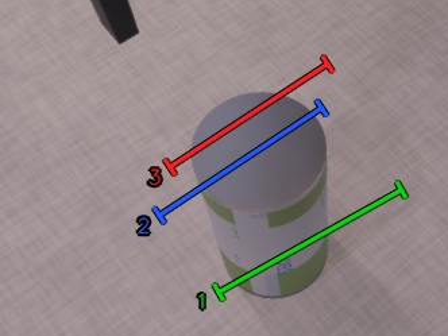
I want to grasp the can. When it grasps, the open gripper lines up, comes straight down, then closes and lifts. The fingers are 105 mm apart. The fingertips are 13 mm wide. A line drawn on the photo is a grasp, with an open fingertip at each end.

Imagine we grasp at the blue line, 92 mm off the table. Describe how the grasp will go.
It's held firmly, and lifts cleanly.
